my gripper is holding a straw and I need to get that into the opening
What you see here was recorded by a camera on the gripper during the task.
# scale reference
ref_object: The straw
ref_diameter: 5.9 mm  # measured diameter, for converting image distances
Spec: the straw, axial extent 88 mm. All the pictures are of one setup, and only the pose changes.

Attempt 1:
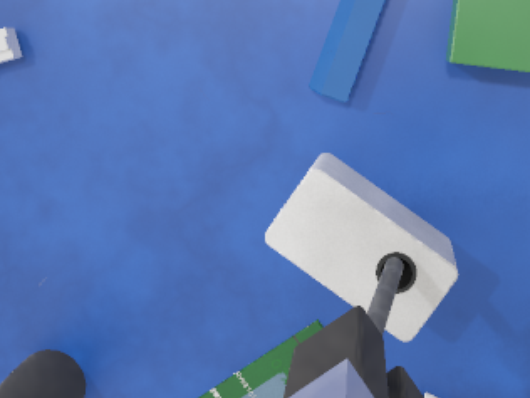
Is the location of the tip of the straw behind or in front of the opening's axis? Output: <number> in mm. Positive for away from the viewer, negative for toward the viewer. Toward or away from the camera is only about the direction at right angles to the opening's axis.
-5.6
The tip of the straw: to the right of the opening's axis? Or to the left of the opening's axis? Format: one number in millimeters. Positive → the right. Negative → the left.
-0.7
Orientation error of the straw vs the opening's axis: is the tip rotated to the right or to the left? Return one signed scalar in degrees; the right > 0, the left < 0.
6.9

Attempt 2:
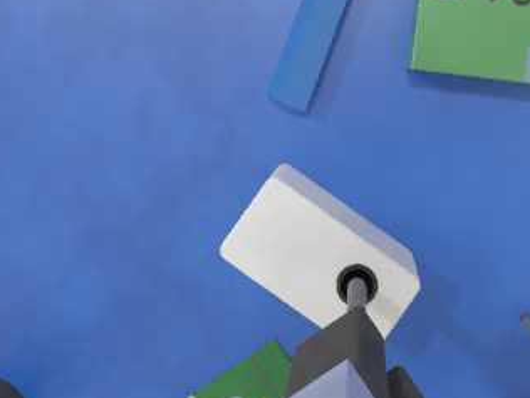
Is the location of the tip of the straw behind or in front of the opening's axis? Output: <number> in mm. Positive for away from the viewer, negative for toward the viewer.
0.0
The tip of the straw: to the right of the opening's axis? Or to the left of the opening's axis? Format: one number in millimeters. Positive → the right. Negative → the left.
0.0
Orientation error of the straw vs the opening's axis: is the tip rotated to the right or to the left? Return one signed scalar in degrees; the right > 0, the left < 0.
0.0
